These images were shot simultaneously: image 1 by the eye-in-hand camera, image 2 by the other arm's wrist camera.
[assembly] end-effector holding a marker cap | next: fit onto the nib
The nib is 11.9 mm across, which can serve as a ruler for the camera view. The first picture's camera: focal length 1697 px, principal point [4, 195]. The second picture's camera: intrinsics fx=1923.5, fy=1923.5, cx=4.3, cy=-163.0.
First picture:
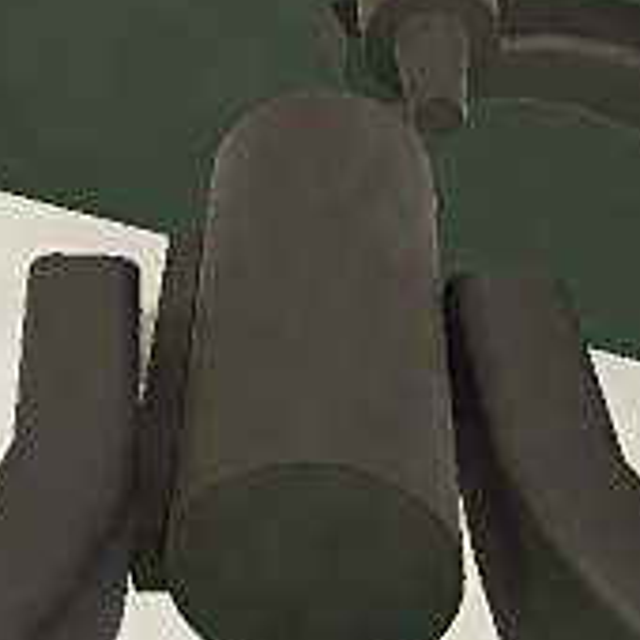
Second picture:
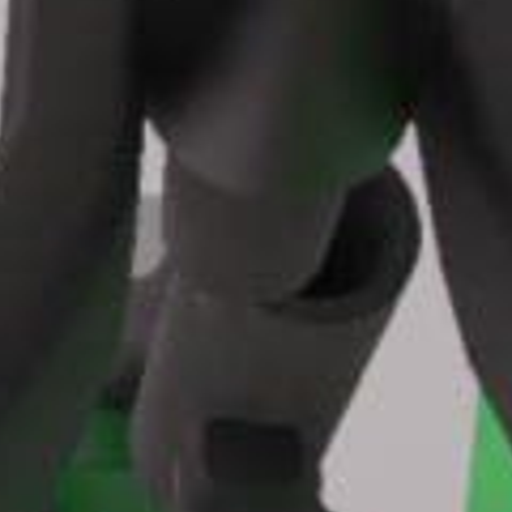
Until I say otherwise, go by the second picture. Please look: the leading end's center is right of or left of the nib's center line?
Right
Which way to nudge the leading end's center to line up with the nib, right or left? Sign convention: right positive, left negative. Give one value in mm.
-4.0
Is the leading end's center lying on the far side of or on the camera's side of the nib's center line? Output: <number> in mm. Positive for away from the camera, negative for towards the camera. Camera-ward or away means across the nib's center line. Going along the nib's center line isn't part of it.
9.2
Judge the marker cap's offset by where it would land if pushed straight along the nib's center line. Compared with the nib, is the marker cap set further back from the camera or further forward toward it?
Further back
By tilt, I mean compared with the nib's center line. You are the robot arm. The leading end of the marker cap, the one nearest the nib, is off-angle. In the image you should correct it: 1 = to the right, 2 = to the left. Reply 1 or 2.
2
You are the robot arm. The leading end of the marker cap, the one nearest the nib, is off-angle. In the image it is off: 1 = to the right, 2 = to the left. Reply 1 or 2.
1
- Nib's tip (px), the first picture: [439, 117]
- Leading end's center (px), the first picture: [320, 182]
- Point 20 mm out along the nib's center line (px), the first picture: [456, 280]
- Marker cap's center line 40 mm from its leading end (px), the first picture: [312, 547]
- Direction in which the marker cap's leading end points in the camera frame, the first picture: [0.17, -0.52, 0.84]
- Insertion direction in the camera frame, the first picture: [0.15, -0.56, 0.81]
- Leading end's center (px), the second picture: [308, 214]
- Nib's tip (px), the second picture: [225, 308]
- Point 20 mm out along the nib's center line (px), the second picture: [200, 429]
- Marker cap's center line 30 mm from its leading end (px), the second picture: [243, 388]
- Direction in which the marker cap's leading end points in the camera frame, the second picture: [0.06, -0.63, -0.77]
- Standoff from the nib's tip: 0.9 mm
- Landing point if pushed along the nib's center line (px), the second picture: [309, 208]
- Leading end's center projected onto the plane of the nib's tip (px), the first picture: [320, 176]
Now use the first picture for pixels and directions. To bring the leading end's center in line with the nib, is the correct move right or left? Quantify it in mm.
Right, 8.9 mm
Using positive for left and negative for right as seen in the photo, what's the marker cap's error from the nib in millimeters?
+8.9 mm
